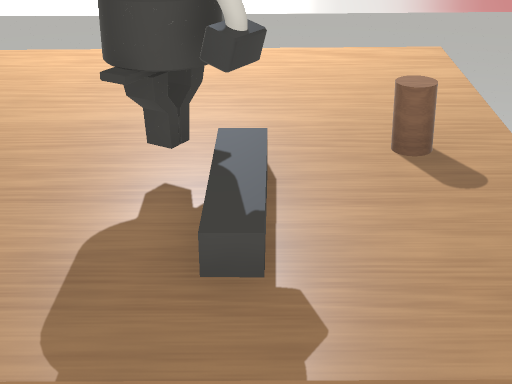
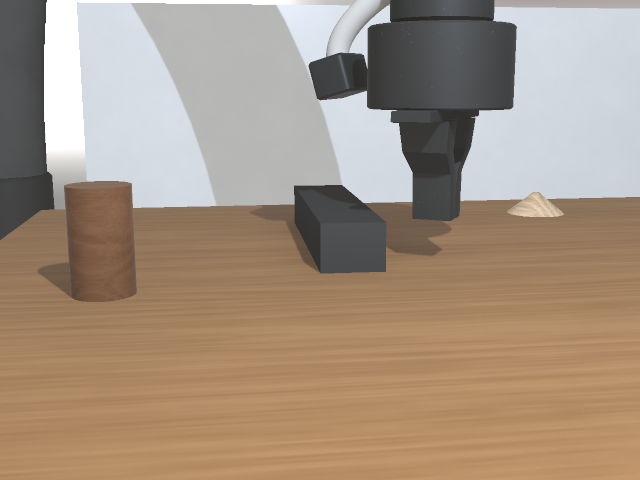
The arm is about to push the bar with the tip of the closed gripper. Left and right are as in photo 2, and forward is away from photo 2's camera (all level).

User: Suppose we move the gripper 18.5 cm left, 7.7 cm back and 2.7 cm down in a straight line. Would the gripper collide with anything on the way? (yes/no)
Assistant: yes
